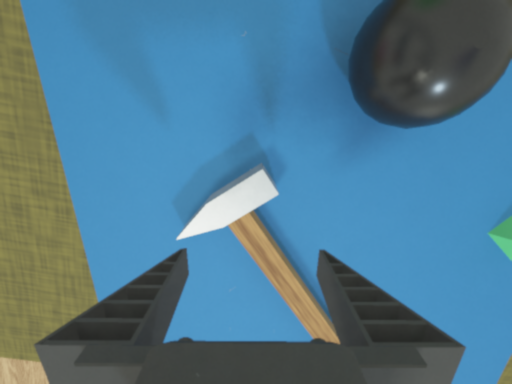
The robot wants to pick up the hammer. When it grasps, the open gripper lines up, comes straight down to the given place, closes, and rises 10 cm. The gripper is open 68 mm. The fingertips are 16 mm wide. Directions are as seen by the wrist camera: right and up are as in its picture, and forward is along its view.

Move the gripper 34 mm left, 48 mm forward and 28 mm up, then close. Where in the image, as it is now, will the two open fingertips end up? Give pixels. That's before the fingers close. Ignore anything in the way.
[160, 203] and [253, 204]

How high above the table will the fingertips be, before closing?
13 mm

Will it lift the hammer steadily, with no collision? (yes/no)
no

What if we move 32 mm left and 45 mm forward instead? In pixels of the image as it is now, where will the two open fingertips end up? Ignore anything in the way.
[161, 242] and [256, 243]

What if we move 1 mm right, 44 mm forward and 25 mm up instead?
[207, 208] and [302, 209]

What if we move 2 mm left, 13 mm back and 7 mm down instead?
[175, 285] and [320, 286]
